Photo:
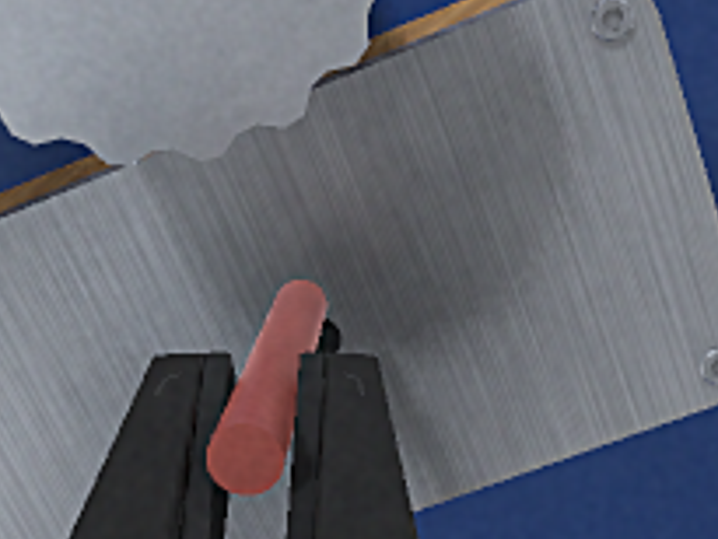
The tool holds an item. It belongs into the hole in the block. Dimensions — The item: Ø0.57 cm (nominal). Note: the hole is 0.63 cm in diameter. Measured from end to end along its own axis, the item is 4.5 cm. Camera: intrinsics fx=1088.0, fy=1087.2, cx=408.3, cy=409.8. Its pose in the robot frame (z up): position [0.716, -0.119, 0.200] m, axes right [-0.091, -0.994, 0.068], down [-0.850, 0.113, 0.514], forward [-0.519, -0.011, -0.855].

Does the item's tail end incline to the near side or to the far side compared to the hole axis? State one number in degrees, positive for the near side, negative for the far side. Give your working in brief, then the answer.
If it were straight, the item would be seen about 16° from end-on
It's seen about 16° from end-on
Its tail end leans 16 - 16 = 0°
So: 0
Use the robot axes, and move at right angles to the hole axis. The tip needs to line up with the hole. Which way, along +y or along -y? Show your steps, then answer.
Move right ≈ 3.2 mm, along [-0.41, -0.90, 0.13]
Move to the far side ≈ 8.8 mm, along [-0.89, 0.43, 0.15]
y: 3.2 × -0.9 + 8.8 × 0.43 = 0.9 mm
So: +y
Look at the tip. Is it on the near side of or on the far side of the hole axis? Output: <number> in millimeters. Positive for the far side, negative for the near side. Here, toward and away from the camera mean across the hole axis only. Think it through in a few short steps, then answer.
Tip at (301, 304), hole at (317, 339)
Gap along the axis ≈ 17.7 mm
Pushed straight in, it lands at (315, 269)
Its miss has a component of 65.8 px to the near side
Scale that way ≈ 7.5 px/mm
Offset = 65.8 / 7.5 = 8.8 mm
So: -8.8
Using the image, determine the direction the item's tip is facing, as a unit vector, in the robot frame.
[-0.19, -0.05, -0.98]
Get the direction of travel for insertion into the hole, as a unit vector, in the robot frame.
[-0.19, -0.06, -0.98]
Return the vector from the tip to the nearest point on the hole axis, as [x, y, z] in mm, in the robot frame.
[-9.1, 0.9, 1.8]
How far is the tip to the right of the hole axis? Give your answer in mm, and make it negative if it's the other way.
-3.2
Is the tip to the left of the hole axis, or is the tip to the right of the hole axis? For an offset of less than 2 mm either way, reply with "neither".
left
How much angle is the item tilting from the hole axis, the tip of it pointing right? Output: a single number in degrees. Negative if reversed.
0
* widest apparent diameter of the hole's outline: 48 px
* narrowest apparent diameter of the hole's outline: 45 px
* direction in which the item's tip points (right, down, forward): [0.00, -0.35, 0.94]
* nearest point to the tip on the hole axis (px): (304, 383)
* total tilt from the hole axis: 0°
